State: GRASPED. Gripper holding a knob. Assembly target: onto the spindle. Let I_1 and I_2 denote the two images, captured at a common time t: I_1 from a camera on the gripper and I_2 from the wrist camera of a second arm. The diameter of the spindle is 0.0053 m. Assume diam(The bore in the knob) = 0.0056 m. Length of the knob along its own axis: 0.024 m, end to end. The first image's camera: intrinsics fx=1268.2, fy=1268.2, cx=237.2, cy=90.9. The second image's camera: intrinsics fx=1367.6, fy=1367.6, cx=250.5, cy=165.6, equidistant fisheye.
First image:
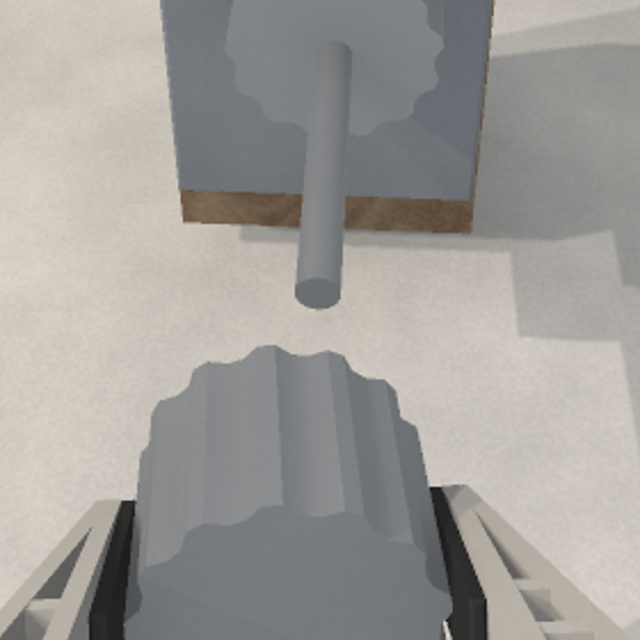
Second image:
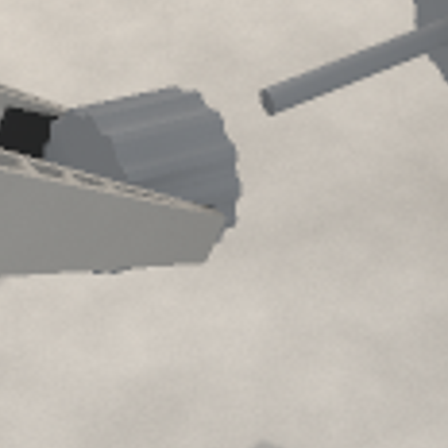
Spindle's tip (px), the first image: (317, 293)
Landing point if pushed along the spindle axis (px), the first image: (290, 350)
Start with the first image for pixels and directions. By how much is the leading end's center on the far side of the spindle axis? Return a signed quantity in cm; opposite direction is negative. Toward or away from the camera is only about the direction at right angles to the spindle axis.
+1.05
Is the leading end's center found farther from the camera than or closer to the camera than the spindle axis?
Farther
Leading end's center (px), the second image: (191, 165)
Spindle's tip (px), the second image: (267, 102)
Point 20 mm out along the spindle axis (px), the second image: (174, 139)
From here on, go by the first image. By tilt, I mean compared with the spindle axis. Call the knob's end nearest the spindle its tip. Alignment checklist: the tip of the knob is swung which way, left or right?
left
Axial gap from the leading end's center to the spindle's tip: 1.55 cm
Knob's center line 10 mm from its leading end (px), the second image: (148, 176)
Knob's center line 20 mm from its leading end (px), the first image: (287, 600)
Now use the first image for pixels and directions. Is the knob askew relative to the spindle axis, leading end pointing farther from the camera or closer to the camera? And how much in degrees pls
Farther, 14°
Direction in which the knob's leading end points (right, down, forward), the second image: [0.78, -0.21, 0.59]
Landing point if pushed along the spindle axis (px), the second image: (260, 137)
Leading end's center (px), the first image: (280, 459)
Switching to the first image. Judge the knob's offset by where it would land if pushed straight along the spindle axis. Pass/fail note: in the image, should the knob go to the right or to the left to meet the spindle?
To the right
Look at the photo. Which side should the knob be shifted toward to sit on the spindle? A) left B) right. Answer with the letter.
B
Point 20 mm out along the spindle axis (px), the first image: (307, 439)
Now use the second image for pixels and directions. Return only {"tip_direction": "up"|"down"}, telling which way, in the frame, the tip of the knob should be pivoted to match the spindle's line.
{"tip_direction": "up"}
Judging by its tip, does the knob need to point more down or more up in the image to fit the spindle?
up
